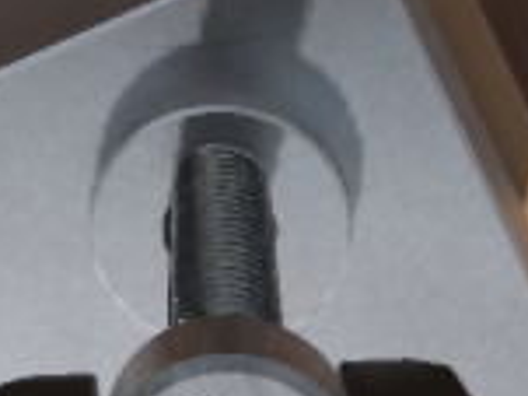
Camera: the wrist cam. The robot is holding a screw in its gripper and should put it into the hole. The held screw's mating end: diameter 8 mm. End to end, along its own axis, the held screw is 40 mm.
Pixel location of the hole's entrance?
(219, 231)
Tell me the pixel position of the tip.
(220, 188)
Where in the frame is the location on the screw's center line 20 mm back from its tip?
(224, 312)
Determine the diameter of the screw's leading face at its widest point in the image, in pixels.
99 px
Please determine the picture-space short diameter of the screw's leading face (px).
91 px
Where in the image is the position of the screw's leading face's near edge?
(219, 142)
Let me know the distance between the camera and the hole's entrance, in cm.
16.8 cm
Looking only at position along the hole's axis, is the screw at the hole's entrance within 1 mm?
Yes
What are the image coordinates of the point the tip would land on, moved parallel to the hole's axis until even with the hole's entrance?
(220, 187)
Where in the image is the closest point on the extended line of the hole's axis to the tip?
(219, 231)
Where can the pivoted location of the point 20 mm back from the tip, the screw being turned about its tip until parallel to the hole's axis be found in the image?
(224, 312)
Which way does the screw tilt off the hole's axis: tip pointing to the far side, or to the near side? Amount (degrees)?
0°
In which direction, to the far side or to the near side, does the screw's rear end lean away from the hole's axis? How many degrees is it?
0°
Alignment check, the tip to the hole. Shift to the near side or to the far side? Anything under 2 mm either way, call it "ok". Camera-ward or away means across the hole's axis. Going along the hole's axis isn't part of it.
Far side
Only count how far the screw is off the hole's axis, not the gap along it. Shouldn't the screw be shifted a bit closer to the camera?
No
